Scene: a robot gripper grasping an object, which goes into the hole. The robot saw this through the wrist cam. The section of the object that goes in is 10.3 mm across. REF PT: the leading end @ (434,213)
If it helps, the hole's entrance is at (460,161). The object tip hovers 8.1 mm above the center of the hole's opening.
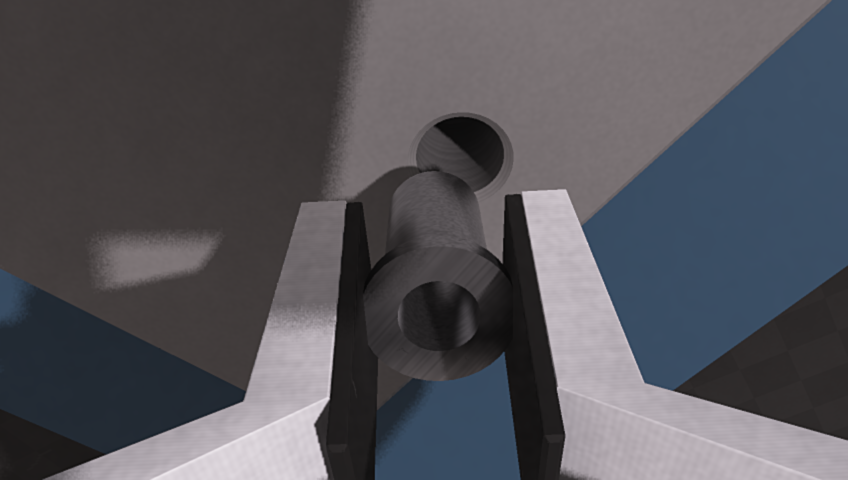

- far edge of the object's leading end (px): (438,253)
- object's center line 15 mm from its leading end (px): (437,279)
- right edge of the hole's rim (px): (505,156)
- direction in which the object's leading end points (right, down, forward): [-0.01, -0.45, 0.89]
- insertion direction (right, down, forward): [-0.02, -0.57, 0.82]
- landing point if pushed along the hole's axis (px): (432,177)

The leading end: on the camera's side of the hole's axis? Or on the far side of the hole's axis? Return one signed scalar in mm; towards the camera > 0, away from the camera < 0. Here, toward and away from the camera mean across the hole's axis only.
-1.9

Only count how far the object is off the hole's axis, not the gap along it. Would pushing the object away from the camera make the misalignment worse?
Yes

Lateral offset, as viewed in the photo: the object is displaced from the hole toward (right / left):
Left

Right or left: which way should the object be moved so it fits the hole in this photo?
right

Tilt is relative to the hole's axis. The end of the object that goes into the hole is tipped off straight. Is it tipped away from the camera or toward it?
away

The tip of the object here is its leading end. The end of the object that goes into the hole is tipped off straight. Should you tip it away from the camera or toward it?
toward
